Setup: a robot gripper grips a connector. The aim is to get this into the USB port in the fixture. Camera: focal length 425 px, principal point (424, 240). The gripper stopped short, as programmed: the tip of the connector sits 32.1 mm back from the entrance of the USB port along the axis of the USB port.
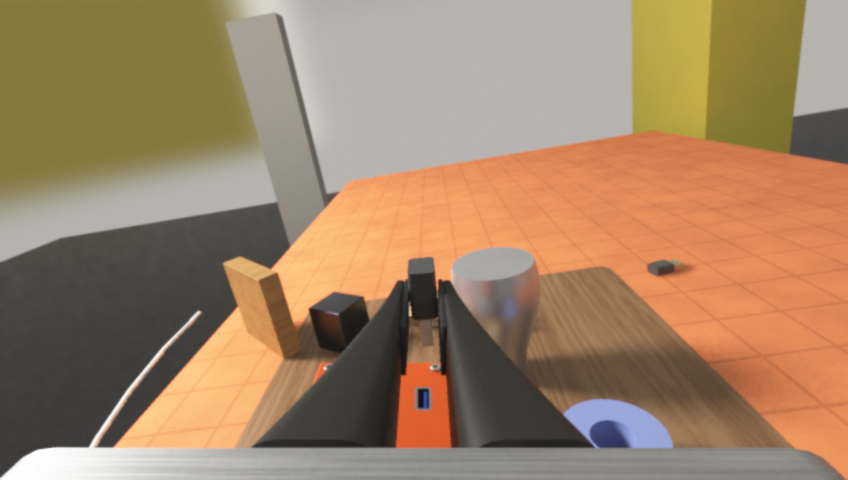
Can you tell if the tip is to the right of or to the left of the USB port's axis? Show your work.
Tip at (427, 337), USB port at (423, 398)
Gap along the axis ≈ 32.1 mm
Pushed straight in, it lands at (427, 406)
Its miss has a component of 4.5 px to the right
Scale that way ≈ 2.43 px/mm
Offset = 4.5 / 2.43 = 1.9 mm
Final answer: Right
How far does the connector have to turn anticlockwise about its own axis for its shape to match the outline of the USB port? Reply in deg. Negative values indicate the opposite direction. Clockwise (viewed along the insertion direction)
0
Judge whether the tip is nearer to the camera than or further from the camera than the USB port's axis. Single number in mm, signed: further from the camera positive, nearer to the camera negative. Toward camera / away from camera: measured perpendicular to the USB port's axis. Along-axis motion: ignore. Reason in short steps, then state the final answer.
Tip at (427, 337), USB port at (423, 398)
Gap along the axis ≈ 32.1 mm
Pushed straight in, it lands at (427, 406)
Its miss has a component of 8.2 px nearer to the camera
Scale that way ≈ 1.68 px/mm
Offset = 8.2 / 1.68 = 4.9 mm
Final answer: -4.9
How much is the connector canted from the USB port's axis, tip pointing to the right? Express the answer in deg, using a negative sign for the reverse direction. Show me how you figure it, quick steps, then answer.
Tip at (427, 337)
30 mm back along its center line: (420, 265)
If it were straight, that would be at (428, 265)
The difference has a component of 7.2 px to the left
At about 2.79 px/mm, that's 7.2 / 2.79 = 2.6 mm
Its back end leans asin(2.6 / 30) = 5° that way, so its tip points to the right
Final answer: 5
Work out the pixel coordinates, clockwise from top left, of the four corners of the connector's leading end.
(422, 329), (433, 329), (434, 346), (421, 347)
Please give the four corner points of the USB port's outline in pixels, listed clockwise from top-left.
(417, 388), (428, 388), (429, 408), (417, 408)
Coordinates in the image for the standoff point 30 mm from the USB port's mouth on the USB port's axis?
(423, 335)
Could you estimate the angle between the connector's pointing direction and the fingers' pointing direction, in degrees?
90
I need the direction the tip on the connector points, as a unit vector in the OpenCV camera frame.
[0.09, 0.94, 0.33]
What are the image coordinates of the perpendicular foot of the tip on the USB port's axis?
(423, 331)
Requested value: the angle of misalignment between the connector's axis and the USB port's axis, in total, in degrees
5
